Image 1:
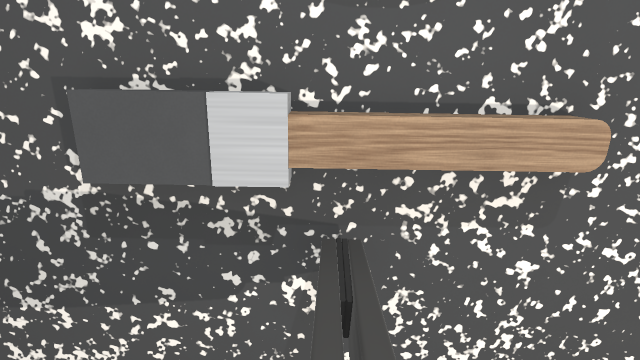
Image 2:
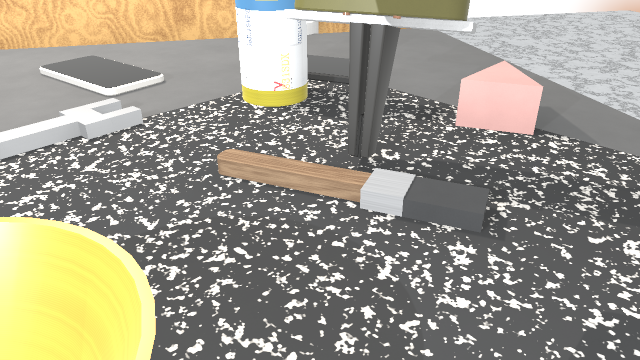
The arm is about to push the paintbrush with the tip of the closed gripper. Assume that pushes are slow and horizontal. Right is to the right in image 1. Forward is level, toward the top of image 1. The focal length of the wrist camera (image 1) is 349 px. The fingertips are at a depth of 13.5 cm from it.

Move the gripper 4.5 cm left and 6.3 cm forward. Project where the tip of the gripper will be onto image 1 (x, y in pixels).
(209, 86)

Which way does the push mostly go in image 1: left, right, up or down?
up

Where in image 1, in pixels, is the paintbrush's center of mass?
(309, 139)

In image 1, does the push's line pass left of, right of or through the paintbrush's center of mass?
Left of it

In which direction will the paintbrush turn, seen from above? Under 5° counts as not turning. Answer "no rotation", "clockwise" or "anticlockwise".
clockwise
